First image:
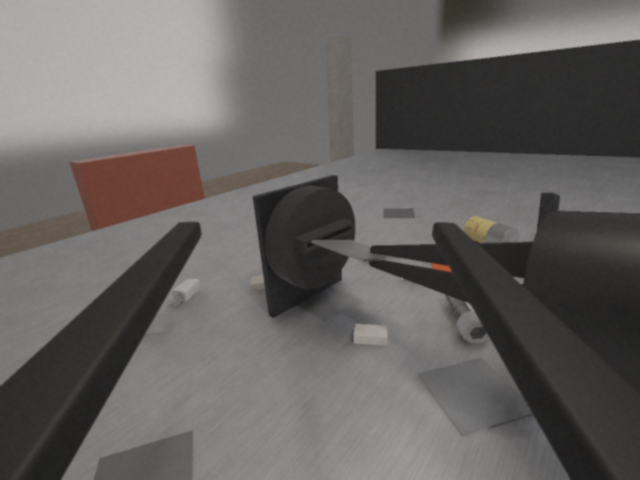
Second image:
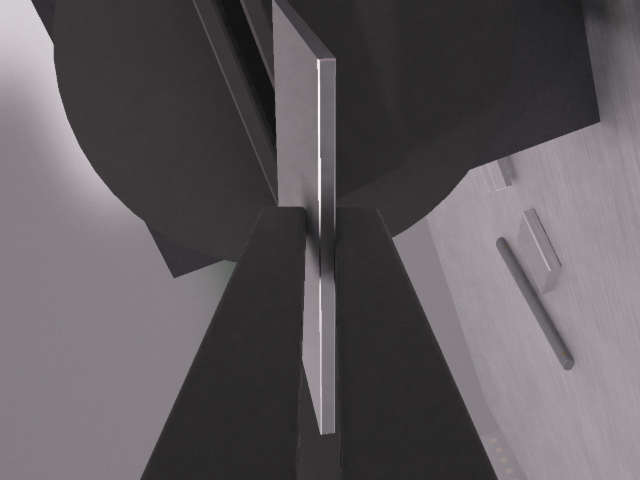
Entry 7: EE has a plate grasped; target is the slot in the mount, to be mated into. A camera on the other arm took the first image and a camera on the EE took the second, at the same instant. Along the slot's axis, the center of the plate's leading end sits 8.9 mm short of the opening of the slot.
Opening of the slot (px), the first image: (330,236)
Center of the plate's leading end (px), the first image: (332,241)
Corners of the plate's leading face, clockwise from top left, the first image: (311,240), (351,240), (351,242), (311,242)
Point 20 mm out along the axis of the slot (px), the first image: (346,241)
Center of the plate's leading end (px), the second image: (282,144)
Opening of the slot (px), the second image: (266,102)
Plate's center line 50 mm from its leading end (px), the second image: (322,254)
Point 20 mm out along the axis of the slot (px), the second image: (274,135)
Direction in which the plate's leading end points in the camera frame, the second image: [-0.16, -0.42, 0.90]
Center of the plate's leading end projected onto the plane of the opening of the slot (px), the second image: (278,129)
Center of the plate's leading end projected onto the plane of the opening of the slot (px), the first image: (325,239)
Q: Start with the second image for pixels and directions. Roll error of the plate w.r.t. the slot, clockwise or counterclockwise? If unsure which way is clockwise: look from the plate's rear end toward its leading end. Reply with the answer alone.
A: Clockwise
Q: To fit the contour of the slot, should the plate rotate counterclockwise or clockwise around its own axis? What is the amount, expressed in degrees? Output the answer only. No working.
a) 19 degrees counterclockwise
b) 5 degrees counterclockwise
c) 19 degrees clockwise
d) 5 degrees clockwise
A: a
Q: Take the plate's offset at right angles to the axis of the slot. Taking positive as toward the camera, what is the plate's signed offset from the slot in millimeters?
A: -6.2 mm
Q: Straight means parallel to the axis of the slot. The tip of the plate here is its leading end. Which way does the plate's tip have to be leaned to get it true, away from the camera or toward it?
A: Toward
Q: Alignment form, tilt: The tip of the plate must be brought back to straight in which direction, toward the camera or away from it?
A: The tip must be brought back 2° toward the camera.
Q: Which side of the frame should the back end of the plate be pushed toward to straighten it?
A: Left
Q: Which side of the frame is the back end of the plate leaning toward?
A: Right
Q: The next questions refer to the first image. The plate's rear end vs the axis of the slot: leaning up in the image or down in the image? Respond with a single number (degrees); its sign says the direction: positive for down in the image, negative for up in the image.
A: 1
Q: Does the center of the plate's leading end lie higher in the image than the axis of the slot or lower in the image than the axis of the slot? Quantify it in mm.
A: Lower, 3.2 mm
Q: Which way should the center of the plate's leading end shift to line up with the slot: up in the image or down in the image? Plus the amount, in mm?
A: Up, 3.2 mm
